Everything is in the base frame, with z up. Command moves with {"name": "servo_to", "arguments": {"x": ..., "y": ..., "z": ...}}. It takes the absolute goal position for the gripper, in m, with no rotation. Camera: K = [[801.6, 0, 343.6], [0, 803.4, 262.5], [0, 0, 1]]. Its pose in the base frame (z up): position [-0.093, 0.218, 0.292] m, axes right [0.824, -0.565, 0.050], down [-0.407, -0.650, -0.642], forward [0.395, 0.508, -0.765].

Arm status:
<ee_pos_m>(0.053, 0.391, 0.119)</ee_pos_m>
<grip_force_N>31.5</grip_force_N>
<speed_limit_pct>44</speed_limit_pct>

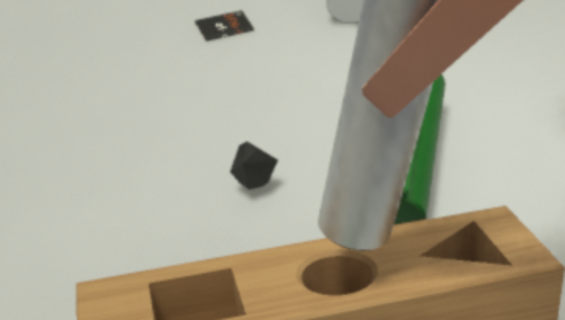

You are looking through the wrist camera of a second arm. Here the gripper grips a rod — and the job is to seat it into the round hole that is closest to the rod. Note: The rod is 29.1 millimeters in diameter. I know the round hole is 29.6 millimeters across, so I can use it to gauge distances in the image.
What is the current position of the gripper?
(0.053, 0.391, 0.119)
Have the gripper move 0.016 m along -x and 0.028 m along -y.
{"name": "servo_to", "arguments": {"x": 0.037, "y": 0.363, "z": 0.119}}
